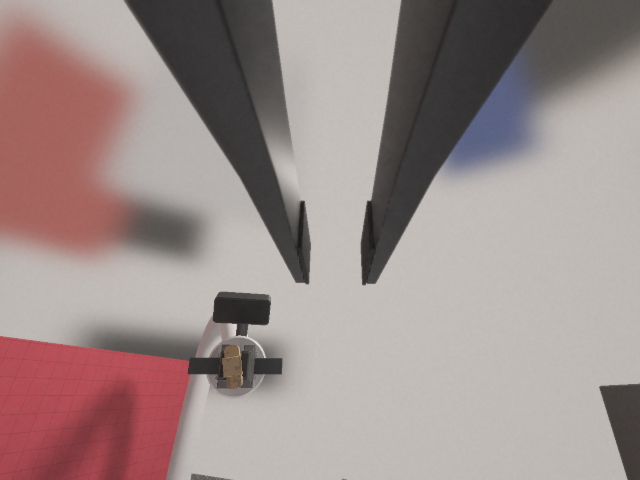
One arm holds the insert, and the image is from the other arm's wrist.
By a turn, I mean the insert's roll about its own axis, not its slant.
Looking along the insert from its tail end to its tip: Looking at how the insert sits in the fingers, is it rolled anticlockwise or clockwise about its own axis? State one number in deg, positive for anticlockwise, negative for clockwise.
-11
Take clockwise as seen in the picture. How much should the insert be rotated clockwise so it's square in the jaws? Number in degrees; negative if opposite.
11
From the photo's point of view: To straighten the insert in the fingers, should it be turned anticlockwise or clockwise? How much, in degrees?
11° clockwise
